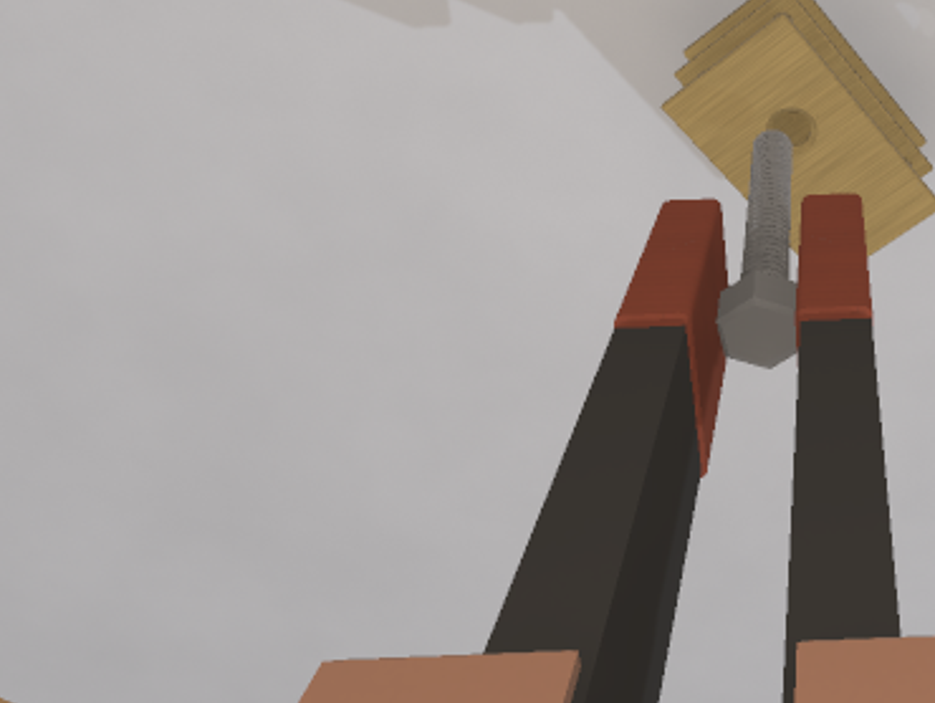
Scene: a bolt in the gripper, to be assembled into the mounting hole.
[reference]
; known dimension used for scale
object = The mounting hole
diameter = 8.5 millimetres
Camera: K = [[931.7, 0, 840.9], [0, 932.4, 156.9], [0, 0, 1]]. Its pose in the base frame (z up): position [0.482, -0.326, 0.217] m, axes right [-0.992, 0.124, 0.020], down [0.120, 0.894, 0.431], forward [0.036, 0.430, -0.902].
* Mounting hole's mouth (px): [791, 131]
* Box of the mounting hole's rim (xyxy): [771, 113, 811, 149]
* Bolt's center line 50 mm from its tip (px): [763, 309]
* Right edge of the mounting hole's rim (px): [811, 133]
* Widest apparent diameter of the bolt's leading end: 38 px
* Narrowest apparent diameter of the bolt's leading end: 33 px
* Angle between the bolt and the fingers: 10.4 degrees
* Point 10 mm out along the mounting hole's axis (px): [789, 151]
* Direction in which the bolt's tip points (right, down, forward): [-0.03, -0.51, 0.86]
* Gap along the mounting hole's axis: 10.3 mm
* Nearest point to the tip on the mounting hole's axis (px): [789, 152]
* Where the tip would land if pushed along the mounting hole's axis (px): [775, 125]
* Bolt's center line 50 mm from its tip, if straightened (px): [757, 284]
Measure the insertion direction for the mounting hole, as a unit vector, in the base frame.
[0.00, 0.00, -1.00]
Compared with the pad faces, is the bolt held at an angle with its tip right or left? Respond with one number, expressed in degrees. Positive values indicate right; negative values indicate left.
-0.6
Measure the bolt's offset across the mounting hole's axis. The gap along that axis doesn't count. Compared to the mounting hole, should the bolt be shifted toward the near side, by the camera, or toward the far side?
Toward the far side, 1.2 mm.
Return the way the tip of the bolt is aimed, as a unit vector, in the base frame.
[0.00, -0.10, -1.00]
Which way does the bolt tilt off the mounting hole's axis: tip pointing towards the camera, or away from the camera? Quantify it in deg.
Towards, 5.3 degrees
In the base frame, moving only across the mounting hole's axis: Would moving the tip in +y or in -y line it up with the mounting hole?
+y
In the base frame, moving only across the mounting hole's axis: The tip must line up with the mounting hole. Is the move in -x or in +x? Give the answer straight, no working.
-x
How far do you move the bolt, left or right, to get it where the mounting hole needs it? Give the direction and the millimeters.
3.5 mm right
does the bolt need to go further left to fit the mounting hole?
no
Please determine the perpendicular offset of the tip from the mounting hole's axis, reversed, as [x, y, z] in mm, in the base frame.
[-3.2, 1.9, 0.0]
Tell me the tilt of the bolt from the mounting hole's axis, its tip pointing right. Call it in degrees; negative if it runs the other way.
-1.4
